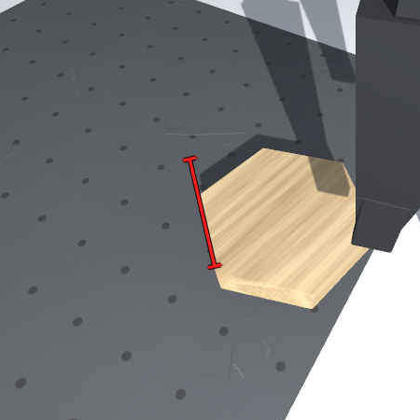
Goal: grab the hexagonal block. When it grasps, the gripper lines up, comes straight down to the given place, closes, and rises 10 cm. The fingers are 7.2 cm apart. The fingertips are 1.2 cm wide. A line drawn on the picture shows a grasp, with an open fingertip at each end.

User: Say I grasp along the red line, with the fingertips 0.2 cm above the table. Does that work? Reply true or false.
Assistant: false
